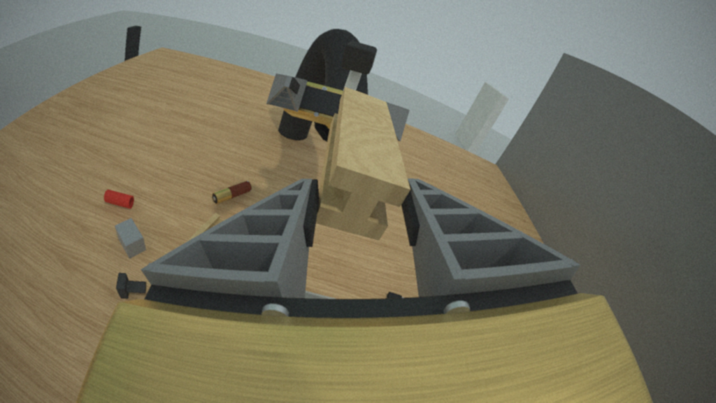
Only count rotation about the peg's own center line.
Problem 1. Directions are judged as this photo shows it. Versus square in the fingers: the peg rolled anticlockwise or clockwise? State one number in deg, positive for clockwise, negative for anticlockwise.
+21

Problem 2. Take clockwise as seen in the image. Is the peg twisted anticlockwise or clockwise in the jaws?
clockwise
